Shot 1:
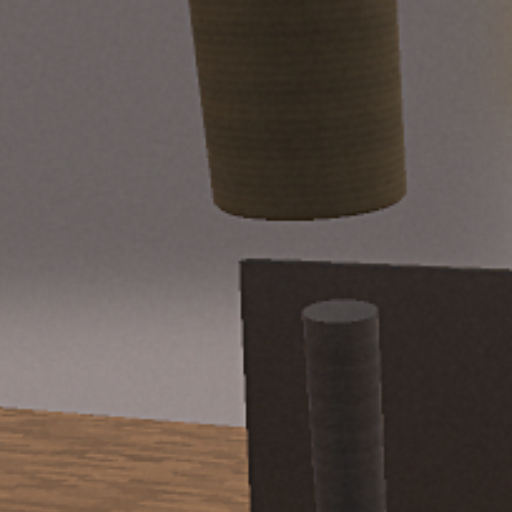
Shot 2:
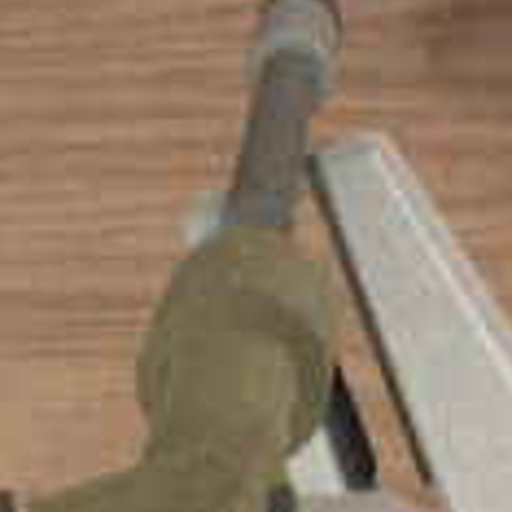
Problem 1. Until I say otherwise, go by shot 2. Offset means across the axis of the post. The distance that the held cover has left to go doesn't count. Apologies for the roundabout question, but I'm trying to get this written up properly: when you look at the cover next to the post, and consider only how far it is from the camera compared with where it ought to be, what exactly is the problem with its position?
It's too far from the camera
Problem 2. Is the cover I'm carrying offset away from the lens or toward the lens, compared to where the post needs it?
It's offset away from the lens.
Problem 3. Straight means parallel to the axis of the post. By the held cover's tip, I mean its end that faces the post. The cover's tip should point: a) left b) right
a
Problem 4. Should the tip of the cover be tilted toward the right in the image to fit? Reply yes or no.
no
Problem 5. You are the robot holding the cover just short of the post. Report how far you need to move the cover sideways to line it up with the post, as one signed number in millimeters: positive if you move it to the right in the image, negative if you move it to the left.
-0.9 mm
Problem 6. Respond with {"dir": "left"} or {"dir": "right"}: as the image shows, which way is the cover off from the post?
{"dir": "right"}
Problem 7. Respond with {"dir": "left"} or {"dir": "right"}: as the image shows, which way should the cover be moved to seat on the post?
{"dir": "left"}
